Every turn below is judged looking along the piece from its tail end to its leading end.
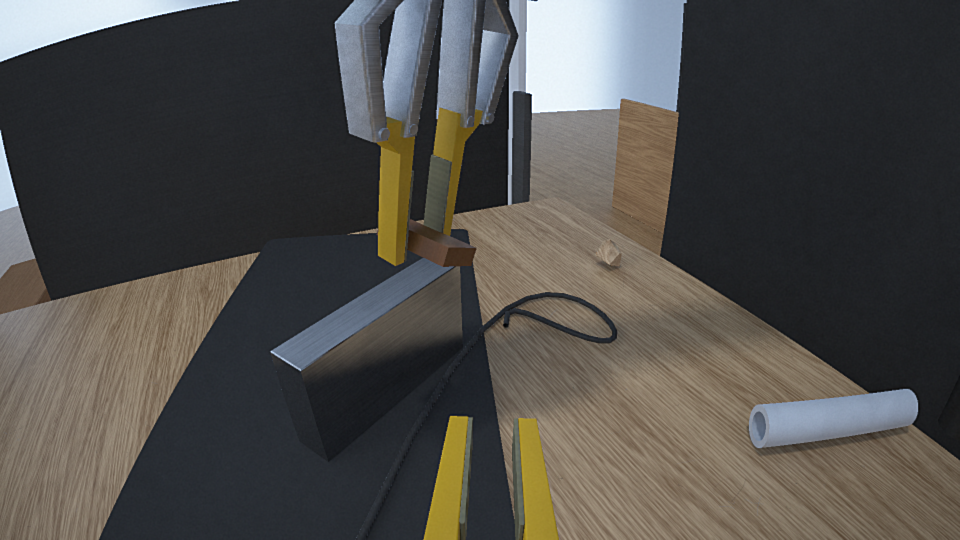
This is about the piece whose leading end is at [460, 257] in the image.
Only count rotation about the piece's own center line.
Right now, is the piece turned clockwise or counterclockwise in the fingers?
Counterclockwise
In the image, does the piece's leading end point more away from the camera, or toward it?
Toward
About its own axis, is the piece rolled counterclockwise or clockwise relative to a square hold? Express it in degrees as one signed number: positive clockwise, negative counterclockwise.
-18
